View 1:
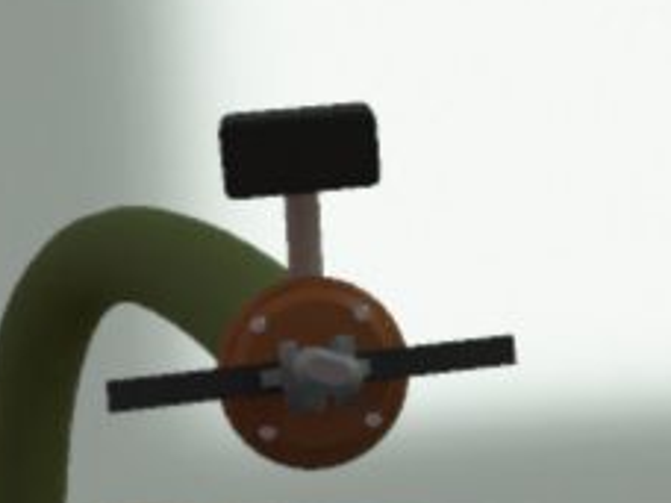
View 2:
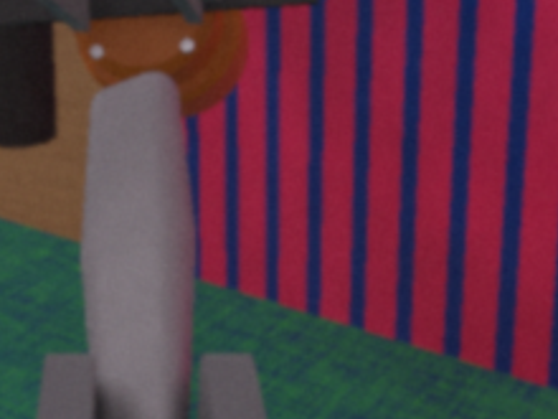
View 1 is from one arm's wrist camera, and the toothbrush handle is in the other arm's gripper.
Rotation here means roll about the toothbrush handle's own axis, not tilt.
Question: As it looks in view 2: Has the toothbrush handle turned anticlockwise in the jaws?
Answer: yes

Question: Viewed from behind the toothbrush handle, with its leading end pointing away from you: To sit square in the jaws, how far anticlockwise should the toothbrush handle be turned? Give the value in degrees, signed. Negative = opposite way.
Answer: -23
